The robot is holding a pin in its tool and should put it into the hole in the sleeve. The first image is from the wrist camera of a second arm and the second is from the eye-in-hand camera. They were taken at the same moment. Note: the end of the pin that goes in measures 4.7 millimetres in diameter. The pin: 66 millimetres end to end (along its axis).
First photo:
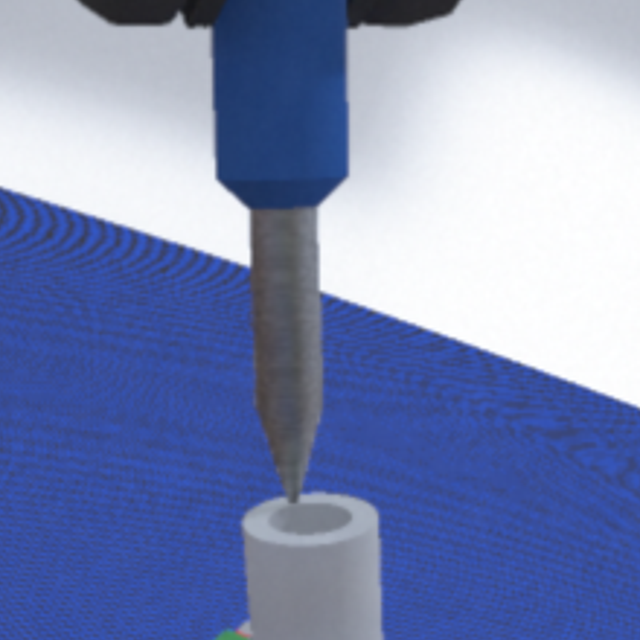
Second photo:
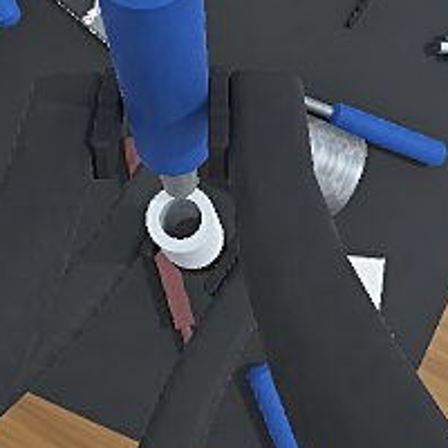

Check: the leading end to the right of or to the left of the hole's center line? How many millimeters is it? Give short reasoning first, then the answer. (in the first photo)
Leading end at (293, 502), hole at (310, 518)
Gap along the axis ≈ 0.2 mm
Pushed straight in, it lands at (293, 504)
Its miss has a component of 16.4 px to the left
Scale that way ≈ 14.49 px/mm
Offset = 16.4 / 14.49 = 1.1 mm
Answer: 1.1 mm left

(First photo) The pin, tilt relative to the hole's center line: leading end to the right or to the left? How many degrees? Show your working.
Leading end at (293, 502)
30 mm back along its center line: (279, 66)
If it were straight, that would be at (271, 67)
The difference has a component of 7.8 px to the right
At about 15.5 px/mm, that's 7.8 / 15.5 = 0.5 mm
Its tail end leans asin(0.5 / 30) = 1° that way, so its leading end points to the left
Answer: 1° left

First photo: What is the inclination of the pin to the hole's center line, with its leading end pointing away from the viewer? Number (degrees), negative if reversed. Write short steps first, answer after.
If it were straight, the pin would be seen about 68° from end-on
It's seen about 74° from end-on
Its tail end leans 74 - 68 = 6° away from the viewer, so its leading end points toward the viewer
Answer: -6

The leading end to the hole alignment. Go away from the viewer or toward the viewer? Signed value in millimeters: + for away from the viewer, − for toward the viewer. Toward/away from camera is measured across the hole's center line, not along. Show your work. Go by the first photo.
The first photo: leading end at (293, 502), hole at (310, 518)
The second photo: leading end at (182, 196), hole at (180, 218)
Let g be the gap along the axis, d the offset away from the first photo's camera, and s the offset to the right in the first photo
s ≈ -1.1 mm
In the first photo it looks 1.2 mm out along the axis: 0.93 g + 0.38 d = 1.2
In the second photo it looks 1.7 mm across the axis (right is positive): 0.84 d + 0.54 s = 1.7
Solving: g = 0.2 mm, d = 2.7 mm
Answer: -2.7
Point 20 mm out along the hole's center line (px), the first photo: (296, 227)
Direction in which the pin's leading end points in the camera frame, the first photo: [0.01, 0.94, 0.35]
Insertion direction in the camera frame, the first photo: [0.02, 0.89, 0.45]
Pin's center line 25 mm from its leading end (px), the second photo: (171, 132)
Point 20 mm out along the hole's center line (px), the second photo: (161, 185)
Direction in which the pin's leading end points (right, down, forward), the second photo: [0.01, 0.48, 0.88]
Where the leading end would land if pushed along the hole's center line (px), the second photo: (182, 197)
